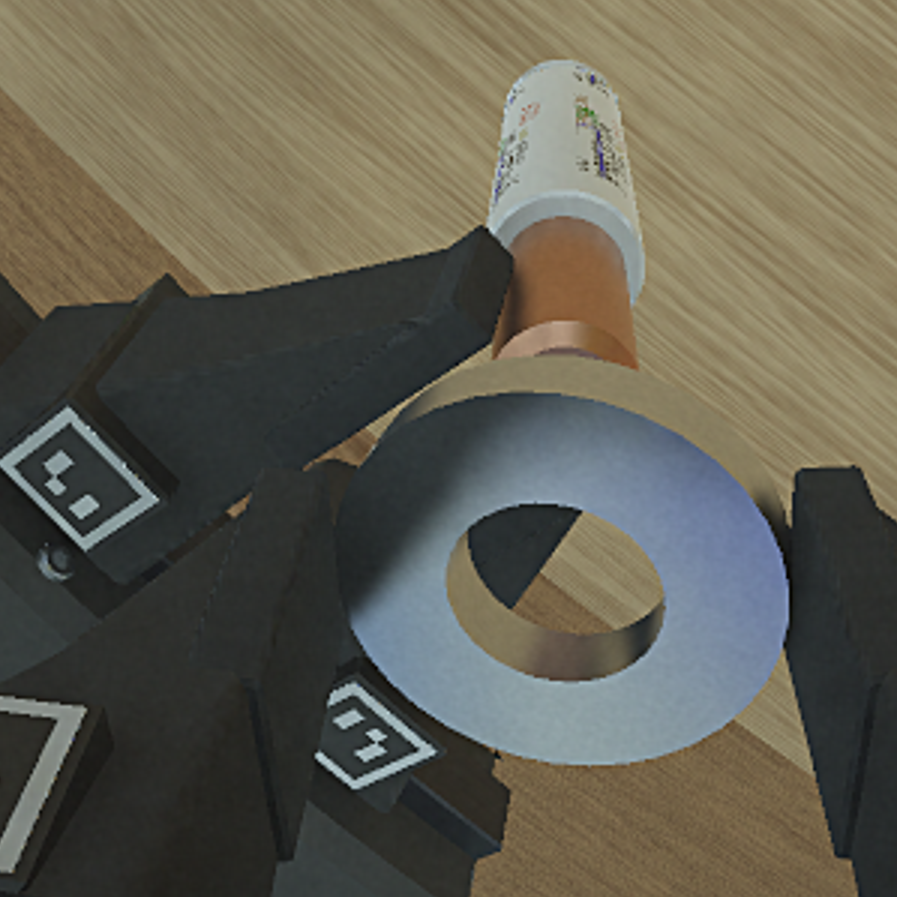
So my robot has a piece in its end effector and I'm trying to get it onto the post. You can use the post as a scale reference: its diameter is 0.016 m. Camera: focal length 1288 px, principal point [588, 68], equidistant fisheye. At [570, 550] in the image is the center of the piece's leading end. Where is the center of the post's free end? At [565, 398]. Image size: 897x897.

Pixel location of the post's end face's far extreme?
[565, 448]
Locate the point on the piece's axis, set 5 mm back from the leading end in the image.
[560, 579]
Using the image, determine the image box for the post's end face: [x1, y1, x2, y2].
[506, 346, 623, 448]
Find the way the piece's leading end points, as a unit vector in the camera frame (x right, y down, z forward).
[0.18, -0.21, 0.96]
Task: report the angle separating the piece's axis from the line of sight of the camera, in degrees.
35.5 degrees
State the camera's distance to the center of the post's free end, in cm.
13.4 cm
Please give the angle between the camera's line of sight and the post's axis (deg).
27.5 degrees
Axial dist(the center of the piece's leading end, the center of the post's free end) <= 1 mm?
no
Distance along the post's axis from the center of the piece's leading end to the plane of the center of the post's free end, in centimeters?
1.28 cm
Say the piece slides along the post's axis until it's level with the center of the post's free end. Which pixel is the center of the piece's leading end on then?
[569, 484]
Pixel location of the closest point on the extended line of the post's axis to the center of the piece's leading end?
[565, 461]
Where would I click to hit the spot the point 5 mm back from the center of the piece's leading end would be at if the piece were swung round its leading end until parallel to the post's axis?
[570, 580]
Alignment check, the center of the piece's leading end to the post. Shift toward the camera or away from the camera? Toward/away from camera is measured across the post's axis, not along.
toward
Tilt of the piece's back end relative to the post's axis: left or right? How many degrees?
left, 11.5 degrees
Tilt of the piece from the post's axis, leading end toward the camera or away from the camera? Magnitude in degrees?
away, 0.5 degrees
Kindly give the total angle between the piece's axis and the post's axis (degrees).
11.6 degrees
